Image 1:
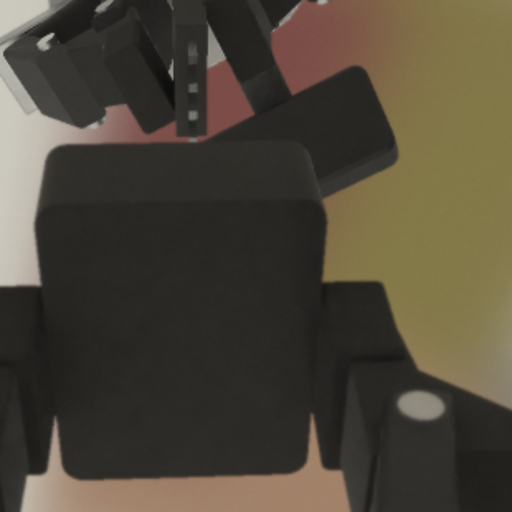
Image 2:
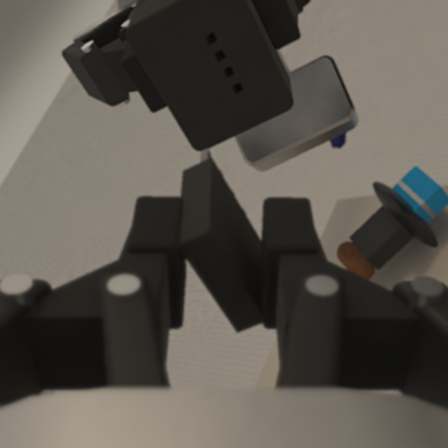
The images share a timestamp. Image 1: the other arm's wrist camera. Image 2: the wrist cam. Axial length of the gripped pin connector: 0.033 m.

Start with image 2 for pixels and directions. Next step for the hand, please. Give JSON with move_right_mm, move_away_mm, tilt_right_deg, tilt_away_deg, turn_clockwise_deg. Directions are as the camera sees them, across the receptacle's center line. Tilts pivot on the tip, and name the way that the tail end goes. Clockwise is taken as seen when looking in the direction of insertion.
{"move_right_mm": 0.0, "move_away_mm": 0.3, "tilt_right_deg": 0, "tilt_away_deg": 0, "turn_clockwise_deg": 0}

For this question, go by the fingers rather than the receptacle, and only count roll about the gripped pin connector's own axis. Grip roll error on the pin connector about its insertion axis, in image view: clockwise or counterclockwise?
counterclockwise

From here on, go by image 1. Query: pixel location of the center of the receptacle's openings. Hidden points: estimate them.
[209, 284]

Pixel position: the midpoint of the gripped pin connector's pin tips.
[193, 101]

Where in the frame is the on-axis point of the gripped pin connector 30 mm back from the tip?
[188, 44]

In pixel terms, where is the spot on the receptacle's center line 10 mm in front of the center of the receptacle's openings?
[205, 247]

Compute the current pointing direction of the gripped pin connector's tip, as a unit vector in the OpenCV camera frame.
[0.05, 0.63, -0.77]

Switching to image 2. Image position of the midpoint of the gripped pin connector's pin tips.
[224, 183]

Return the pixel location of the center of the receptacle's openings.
[224, 64]

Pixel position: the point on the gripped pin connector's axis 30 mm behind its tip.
[224, 273]

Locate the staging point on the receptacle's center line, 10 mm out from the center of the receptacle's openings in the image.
[224, 78]

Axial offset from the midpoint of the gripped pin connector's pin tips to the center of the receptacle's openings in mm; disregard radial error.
64.1 mm

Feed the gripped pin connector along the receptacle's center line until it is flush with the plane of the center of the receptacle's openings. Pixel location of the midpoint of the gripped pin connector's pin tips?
[224, 63]

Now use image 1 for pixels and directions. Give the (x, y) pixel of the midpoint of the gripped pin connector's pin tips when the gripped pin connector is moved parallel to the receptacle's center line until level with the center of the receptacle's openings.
[210, 286]
